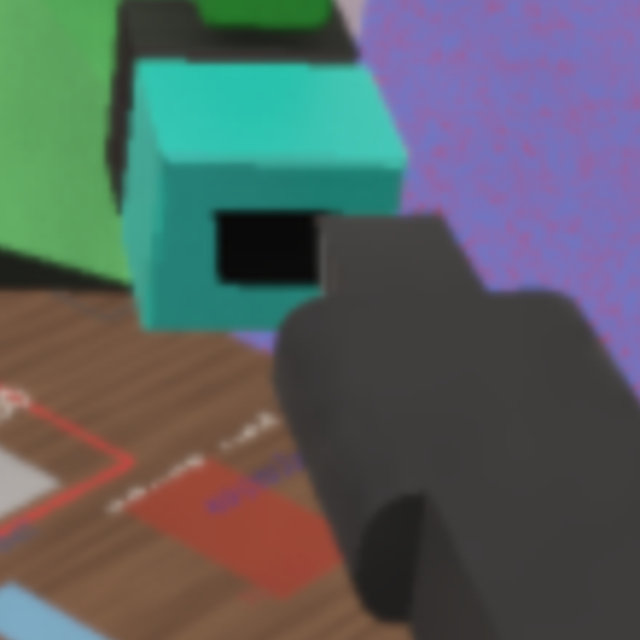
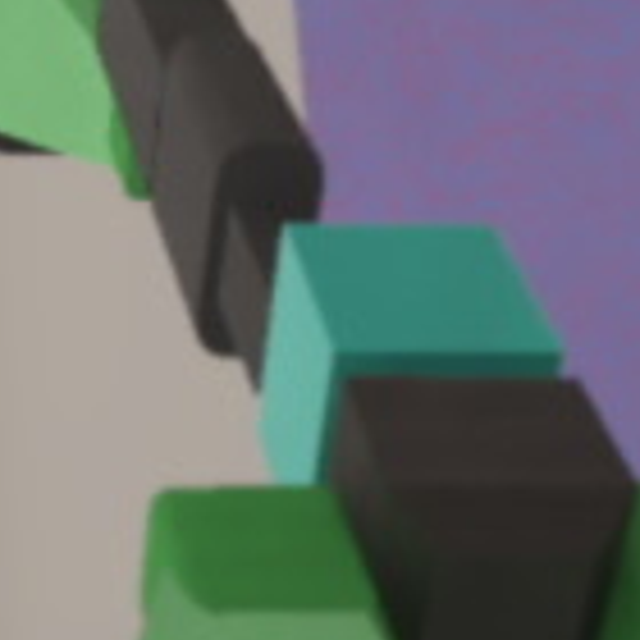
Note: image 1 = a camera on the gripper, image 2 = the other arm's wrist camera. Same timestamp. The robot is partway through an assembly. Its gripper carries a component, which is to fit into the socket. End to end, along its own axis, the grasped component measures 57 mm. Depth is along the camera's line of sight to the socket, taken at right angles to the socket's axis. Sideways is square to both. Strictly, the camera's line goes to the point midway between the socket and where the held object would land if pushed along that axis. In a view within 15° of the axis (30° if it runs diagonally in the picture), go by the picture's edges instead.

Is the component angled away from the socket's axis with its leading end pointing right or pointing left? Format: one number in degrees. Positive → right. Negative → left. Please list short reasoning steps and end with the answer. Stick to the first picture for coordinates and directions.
Leading end at (373, 250)
30 mm back along its center line: (544, 576)
If it were straight, that would be at (509, 591)
The difference has a component of 37.9 px right
At about 25.58 px/mm, that's 37.9 / 25.58 = 1.5 mm
Its rear end leans asin(1.5 / 30) = 3° that way, so its leading end points left
Final answer: -3
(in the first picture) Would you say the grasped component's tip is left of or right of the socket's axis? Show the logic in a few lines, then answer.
Leading end at (373, 250), socket at (273, 248)
Gap along the axis ≈ 4.2 mm
Pushed straight in, it lands at (357, 212)
Its miss has a component of 91.3 px right
Scale that way ≈ 19.7 px/mm
Offset = 91.3 / 19.7 = 4.6 mm
Final answer: Right
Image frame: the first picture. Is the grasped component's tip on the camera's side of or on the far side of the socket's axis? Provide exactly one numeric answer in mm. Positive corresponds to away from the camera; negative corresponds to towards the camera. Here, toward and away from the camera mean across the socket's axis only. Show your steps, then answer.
The first picture: leading end at (373, 250), socket at (273, 248)
The second picture: leading end at (300, 348), socket at (368, 327)
Let g be the gap along the axis, d the offset away from the first picture's camera, and s the offset to the right in the first picture
s ≈ 4.6 mm
In the first picture it looks 1.7 mm out along the axis: 0.48 g + 0.88 d - 0.03 s = 1.7
In the second picture it looks 0.2 mm out along the axis: 0.58 g - 0.64 d - 0.51 s = 0.2
Solving: g = 4.2 mm, d = -0.2 mm
Final answer: -0.2
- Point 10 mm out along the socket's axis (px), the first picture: (304, 342)
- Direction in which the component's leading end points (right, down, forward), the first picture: [-0.06, -0.53, 0.85]
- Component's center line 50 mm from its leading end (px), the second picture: (155, 18)
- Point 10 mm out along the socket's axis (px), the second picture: (328, 231)
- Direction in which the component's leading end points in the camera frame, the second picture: [0.01, 0.47, -0.88]
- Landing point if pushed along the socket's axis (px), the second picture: (316, 392)
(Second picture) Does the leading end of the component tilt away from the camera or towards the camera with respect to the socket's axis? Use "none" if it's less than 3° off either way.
none
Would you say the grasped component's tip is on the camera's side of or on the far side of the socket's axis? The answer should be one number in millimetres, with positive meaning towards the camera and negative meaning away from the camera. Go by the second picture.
-2.8
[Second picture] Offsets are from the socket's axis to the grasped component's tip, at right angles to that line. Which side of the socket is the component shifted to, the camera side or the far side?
The far side, 2.8 mm.
